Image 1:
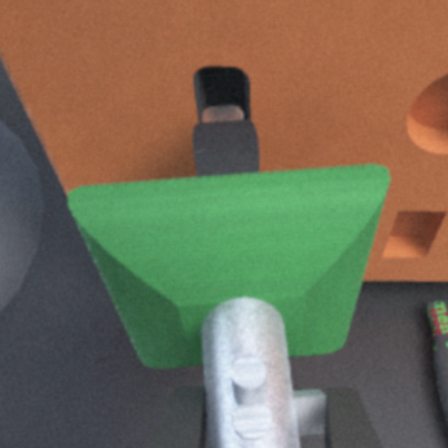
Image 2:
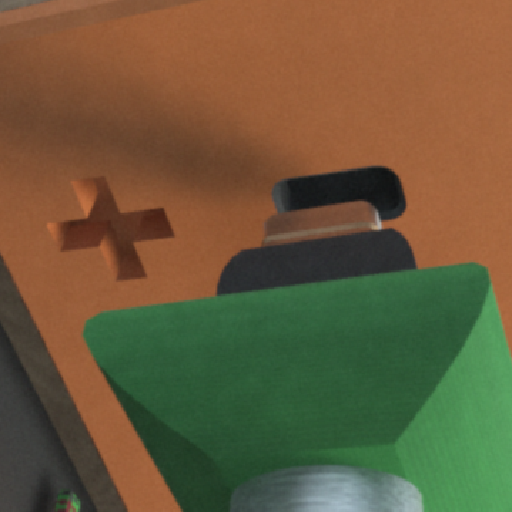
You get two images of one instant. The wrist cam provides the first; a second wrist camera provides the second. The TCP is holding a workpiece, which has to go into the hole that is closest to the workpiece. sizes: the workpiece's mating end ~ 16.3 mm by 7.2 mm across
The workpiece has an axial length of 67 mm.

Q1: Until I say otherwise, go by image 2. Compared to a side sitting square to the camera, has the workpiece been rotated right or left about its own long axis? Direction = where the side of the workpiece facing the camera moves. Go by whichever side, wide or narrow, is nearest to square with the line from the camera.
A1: Left
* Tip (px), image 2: (322, 224)

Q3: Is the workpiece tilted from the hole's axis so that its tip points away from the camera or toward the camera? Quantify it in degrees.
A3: Toward, 5 degrees

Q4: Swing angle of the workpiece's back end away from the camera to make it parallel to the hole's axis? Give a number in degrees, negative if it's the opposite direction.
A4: -5
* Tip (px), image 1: (224, 141)
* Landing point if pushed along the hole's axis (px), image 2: (324, 202)
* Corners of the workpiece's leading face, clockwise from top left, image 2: (263, 215), (370, 198), (382, 233), (277, 248)
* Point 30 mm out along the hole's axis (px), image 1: (217, 247)

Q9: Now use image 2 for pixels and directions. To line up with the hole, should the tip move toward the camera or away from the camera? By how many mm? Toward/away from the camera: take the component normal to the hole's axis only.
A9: Toward, 0.8 mm

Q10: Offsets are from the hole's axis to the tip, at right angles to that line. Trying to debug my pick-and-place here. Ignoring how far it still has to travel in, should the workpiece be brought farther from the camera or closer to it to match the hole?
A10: Closer

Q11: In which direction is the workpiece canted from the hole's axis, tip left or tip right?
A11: Left

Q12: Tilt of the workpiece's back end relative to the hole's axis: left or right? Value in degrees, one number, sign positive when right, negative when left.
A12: 4

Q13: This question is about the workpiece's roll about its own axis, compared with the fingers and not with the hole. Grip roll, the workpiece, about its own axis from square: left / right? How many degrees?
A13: 0 degrees
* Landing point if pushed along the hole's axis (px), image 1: (225, 120)
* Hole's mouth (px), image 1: (223, 111)
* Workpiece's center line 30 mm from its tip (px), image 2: (323, 412)
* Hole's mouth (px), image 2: (338, 199)
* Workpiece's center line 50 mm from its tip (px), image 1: (248, 389)

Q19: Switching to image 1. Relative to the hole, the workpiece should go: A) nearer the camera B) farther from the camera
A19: A

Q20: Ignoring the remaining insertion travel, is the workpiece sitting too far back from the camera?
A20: Yes.
